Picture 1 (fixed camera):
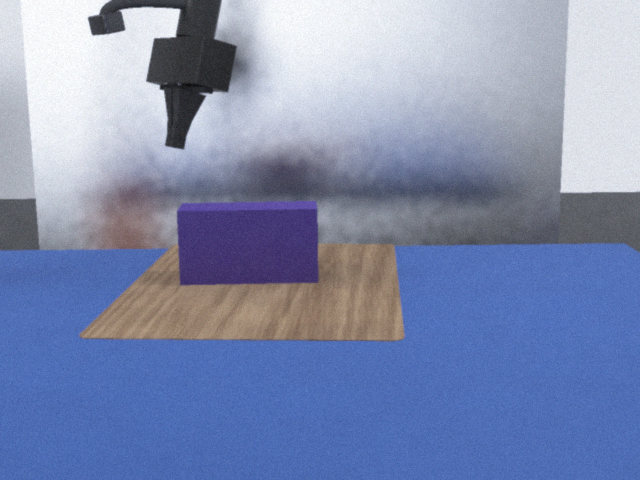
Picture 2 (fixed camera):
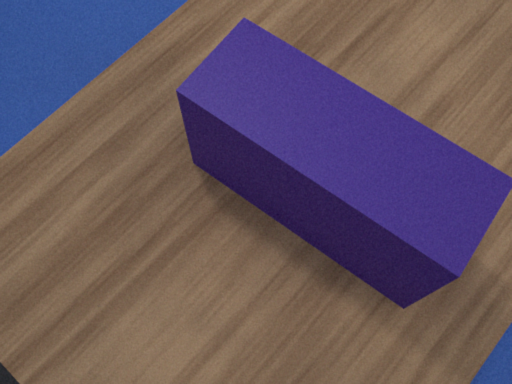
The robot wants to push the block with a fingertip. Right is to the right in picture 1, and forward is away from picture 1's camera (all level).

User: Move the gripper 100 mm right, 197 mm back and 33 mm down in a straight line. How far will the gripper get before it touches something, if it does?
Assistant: All the way
